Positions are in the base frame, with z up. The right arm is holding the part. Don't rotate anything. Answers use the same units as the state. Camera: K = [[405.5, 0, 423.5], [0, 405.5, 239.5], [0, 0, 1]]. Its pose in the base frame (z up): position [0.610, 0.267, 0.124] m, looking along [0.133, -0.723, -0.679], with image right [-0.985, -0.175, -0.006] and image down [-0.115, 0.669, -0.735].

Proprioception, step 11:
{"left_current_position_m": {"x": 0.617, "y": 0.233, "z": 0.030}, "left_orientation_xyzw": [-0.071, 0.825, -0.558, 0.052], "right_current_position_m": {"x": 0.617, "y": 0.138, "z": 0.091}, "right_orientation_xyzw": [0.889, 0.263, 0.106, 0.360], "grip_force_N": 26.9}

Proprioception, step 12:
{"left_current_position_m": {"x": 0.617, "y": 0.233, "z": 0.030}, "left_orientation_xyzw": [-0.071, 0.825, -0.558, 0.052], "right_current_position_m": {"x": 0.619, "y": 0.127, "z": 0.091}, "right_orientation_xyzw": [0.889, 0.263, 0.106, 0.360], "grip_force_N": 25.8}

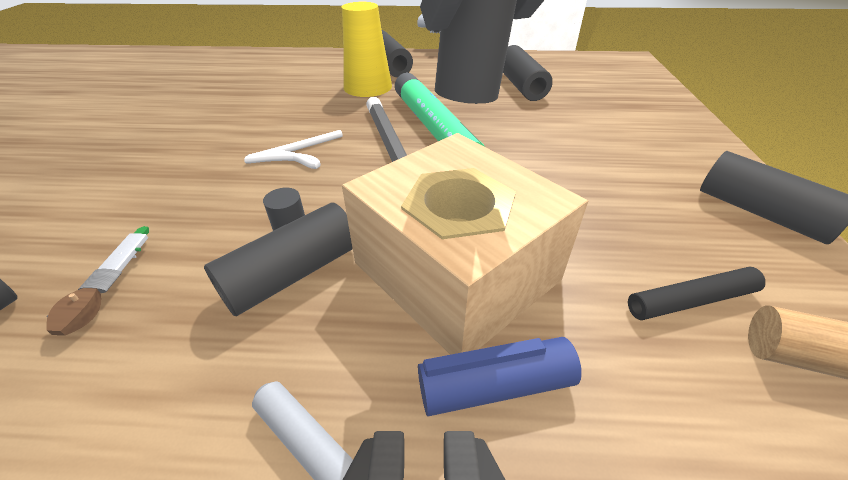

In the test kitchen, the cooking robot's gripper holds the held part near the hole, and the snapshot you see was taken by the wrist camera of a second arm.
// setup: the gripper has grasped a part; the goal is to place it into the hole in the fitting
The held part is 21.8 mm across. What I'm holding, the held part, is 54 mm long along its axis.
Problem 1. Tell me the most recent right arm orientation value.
[0.889, 0.263, 0.106, 0.360]

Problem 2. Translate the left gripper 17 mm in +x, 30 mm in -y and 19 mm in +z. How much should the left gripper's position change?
{"x": 0.017, "y": -0.030, "z": 0.019}

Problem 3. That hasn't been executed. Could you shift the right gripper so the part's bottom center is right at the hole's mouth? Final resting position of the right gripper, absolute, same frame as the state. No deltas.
{"x": 0.617, "y": 0.153, "z": 0.066}
